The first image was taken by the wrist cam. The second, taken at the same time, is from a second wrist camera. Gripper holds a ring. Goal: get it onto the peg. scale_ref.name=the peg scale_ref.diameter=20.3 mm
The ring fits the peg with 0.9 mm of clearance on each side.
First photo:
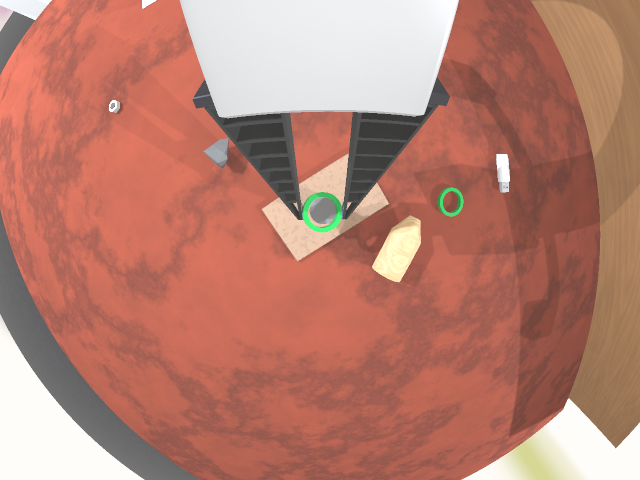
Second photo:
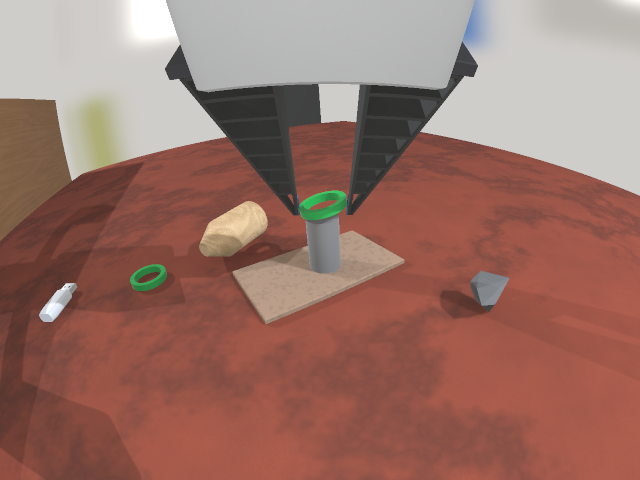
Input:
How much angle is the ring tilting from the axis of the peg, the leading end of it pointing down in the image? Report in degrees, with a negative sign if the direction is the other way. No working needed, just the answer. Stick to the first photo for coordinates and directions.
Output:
2
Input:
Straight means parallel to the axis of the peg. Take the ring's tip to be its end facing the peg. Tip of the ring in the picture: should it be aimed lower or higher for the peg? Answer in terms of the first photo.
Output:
higher
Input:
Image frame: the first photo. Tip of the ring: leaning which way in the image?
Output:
Left
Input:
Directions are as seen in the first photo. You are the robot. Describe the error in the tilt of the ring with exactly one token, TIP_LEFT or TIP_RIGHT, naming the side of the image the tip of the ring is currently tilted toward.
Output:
TIP_LEFT
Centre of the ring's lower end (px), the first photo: (321, 211)
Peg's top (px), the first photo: (323, 210)
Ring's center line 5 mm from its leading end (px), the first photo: (323, 212)
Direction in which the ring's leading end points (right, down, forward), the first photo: [-0.25, -0.19, 0.95]
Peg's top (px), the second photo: (322, 217)
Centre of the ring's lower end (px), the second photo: (324, 208)
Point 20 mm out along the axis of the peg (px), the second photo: (319, 185)
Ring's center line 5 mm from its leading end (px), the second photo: (321, 201)
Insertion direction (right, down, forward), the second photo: [0.07, 0.89, 0.46]
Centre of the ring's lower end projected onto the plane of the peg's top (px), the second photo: (324, 216)
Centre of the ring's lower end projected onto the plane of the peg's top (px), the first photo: (321, 211)
